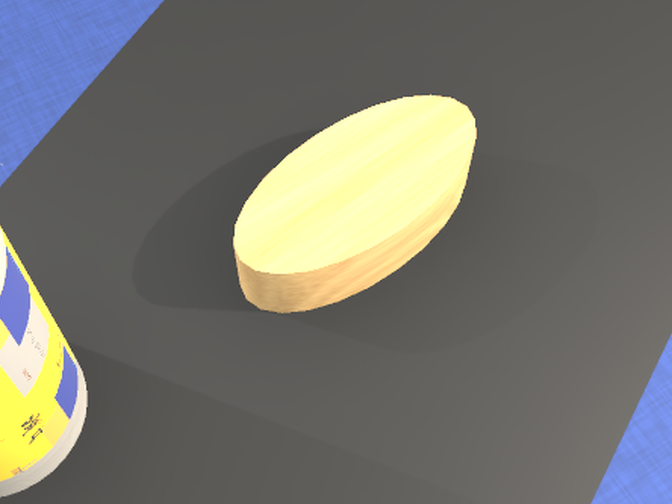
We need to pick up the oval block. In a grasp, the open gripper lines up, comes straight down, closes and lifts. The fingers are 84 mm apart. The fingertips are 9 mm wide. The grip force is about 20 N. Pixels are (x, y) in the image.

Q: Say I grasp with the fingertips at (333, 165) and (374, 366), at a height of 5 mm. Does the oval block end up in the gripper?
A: No
